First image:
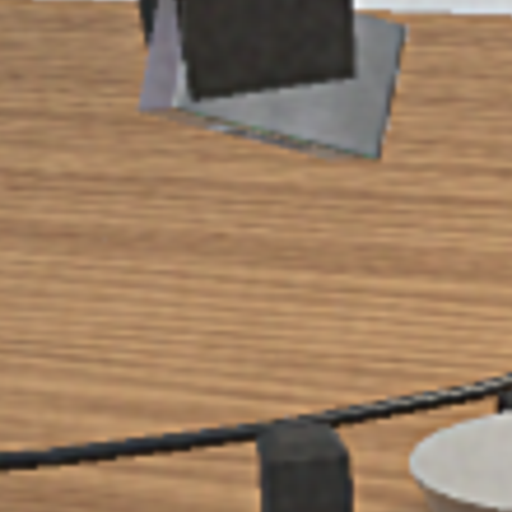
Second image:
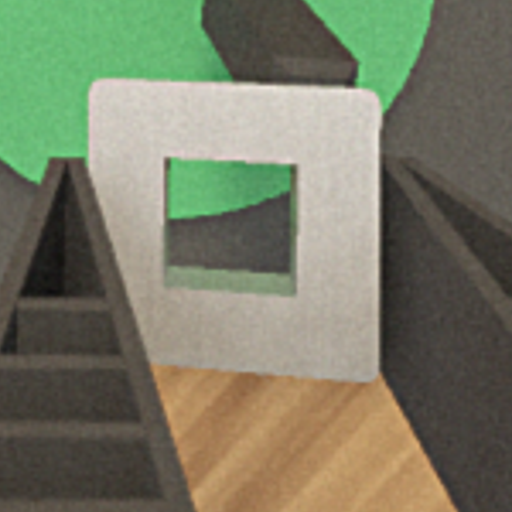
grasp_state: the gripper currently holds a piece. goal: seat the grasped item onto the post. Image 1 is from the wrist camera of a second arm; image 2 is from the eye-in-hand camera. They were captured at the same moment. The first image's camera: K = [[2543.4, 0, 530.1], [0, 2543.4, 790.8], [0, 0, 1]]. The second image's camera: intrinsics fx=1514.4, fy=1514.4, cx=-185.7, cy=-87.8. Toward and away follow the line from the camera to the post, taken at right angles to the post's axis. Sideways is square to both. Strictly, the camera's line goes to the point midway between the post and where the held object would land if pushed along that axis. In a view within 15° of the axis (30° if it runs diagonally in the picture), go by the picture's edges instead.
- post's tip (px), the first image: (302, 433)
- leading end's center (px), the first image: (256, 136)
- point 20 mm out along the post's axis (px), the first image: (292, 253)
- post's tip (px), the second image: (315, 103)
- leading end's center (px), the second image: (229, 211)
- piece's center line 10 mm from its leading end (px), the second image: (229, 221)
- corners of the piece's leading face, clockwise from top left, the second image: (102, 78), (364, 88), (363, 351), (98, 330)
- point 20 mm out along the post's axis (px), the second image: (364, 170)
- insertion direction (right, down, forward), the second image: [0.08, -0.20, 0.98]
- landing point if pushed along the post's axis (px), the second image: (180, 104)
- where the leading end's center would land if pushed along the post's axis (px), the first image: (272, 397)

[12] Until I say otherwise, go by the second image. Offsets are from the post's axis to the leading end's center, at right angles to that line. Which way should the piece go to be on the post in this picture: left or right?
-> right

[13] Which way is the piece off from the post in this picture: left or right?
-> left

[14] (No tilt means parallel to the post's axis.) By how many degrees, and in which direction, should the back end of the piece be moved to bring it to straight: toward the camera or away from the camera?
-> 20°, away from the camera

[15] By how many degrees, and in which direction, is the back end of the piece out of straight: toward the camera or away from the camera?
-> 20°, toward the camera

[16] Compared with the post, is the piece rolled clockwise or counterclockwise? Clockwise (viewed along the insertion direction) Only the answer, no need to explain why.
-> counterclockwise
